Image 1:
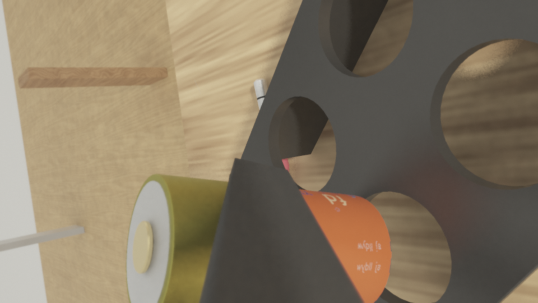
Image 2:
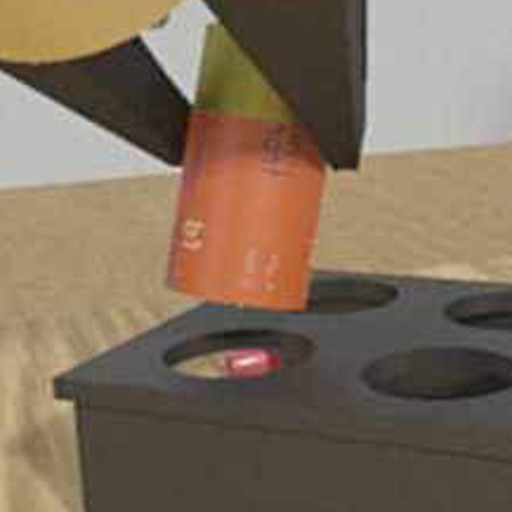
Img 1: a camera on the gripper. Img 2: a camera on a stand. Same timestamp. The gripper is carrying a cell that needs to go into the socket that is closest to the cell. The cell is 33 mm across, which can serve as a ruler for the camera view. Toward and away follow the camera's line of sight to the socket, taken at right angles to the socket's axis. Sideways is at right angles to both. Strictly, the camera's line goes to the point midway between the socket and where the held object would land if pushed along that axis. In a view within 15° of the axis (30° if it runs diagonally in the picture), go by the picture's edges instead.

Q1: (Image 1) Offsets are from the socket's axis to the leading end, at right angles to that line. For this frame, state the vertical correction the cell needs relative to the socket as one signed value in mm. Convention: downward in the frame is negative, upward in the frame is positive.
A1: -4.6 mm
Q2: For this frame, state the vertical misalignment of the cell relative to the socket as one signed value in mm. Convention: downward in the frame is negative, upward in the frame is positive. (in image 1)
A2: +4.6 mm
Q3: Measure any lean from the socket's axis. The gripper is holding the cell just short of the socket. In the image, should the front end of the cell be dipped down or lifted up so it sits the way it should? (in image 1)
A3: up
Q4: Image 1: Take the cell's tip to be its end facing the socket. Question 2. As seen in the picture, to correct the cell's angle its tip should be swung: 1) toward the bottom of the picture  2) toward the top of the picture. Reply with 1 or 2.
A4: 2
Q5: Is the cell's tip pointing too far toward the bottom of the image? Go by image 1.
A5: Yes
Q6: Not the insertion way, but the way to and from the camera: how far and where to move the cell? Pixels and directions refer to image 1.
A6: 7.2 mm closer to the camera
